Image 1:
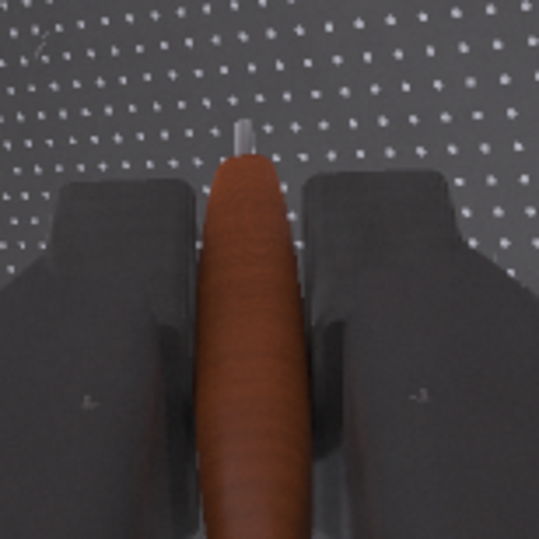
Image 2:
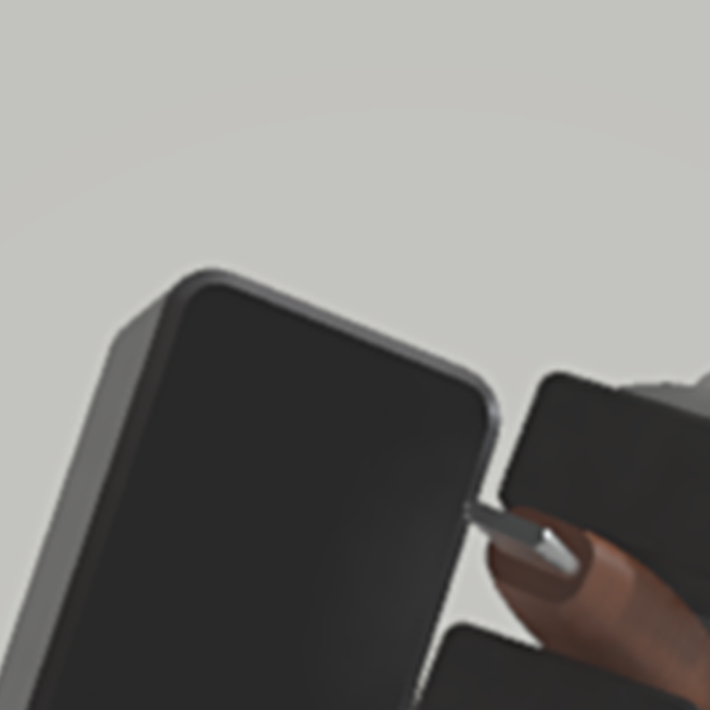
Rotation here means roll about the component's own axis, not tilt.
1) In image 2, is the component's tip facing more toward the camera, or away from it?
toward
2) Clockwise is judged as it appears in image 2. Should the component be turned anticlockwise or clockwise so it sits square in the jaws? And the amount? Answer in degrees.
4° anticlockwise
